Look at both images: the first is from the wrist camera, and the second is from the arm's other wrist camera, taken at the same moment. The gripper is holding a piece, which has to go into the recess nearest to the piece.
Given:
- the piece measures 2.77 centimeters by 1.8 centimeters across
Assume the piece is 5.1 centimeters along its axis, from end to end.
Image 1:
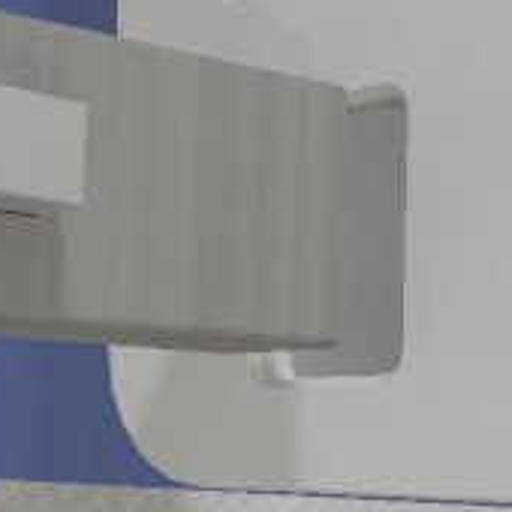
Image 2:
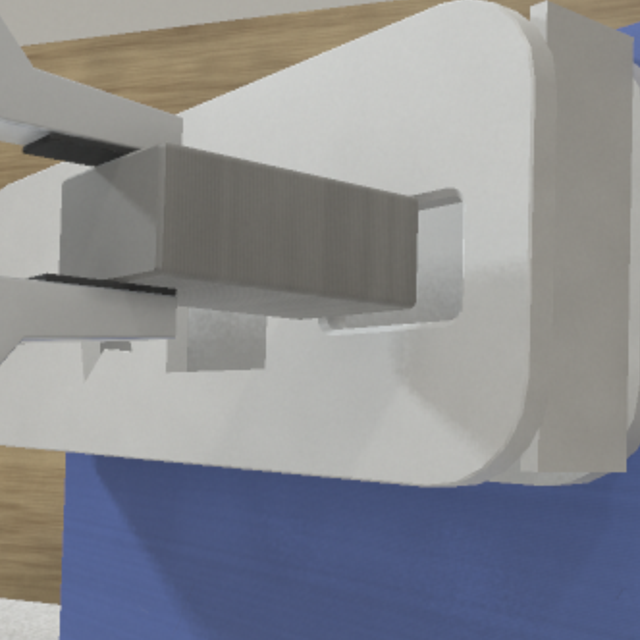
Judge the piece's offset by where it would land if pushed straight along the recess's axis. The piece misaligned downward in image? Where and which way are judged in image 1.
No
